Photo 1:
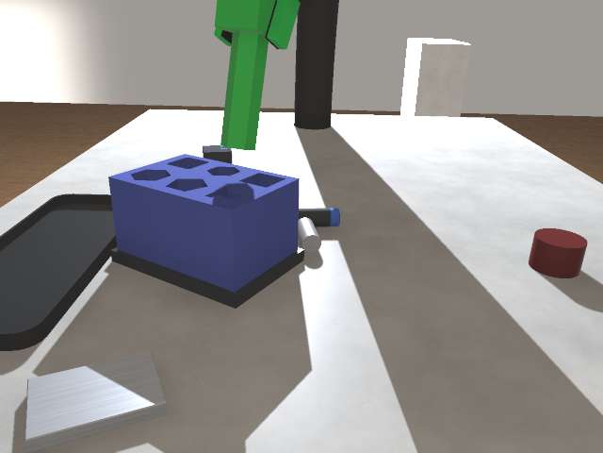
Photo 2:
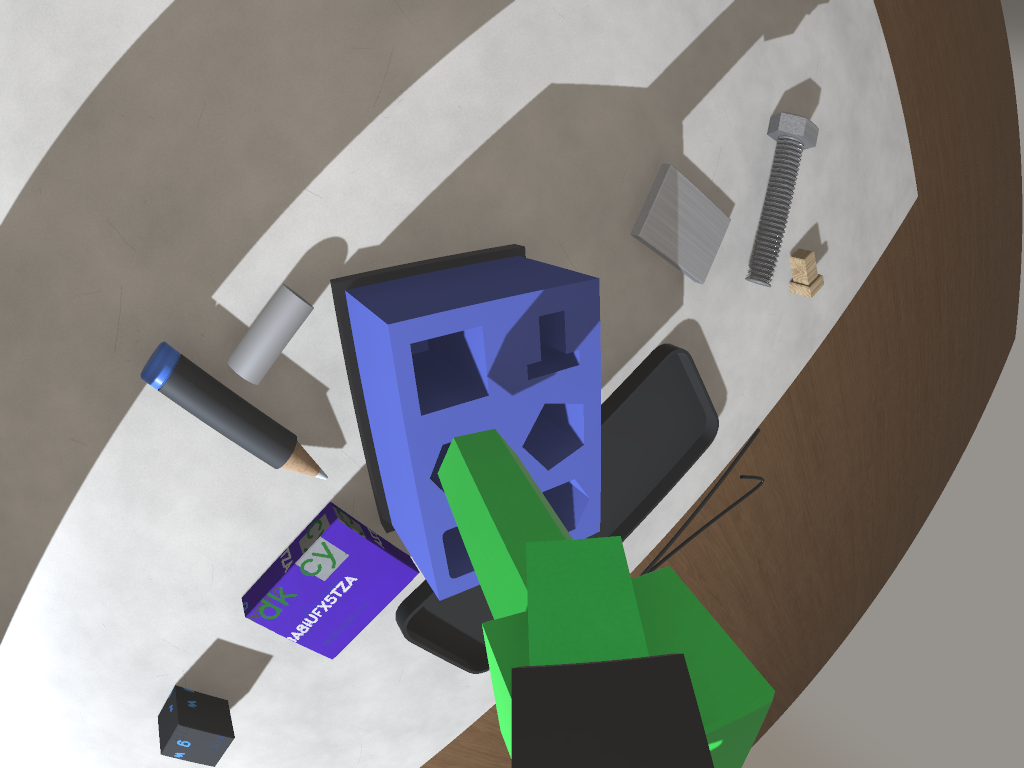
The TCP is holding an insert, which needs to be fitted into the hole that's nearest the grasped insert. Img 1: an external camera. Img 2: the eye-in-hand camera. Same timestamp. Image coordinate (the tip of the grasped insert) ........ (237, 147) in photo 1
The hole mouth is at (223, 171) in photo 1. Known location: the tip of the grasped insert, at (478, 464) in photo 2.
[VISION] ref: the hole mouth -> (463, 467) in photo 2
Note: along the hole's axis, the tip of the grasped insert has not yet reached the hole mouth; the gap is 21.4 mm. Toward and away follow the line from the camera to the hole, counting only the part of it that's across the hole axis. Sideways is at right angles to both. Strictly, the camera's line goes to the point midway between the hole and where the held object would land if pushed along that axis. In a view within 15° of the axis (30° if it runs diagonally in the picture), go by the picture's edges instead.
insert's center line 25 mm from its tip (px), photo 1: (241, 115)
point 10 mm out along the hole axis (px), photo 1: (223, 159)
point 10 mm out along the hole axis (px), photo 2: (475, 479)
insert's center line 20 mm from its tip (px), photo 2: (494, 496)
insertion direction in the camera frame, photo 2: [-0.49, -0.33, 0.81]
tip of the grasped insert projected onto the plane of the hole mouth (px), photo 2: (452, 438)
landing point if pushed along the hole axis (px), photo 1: (238, 173)

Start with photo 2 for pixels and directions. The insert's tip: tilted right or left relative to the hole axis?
right

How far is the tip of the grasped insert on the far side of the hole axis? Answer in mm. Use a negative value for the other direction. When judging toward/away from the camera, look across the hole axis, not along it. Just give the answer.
-13

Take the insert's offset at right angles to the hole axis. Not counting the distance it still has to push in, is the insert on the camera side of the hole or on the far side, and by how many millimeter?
On the camera side, 13 mm.

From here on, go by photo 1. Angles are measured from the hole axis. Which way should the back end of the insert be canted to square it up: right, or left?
It should be canted left.

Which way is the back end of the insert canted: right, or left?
It's canted right.
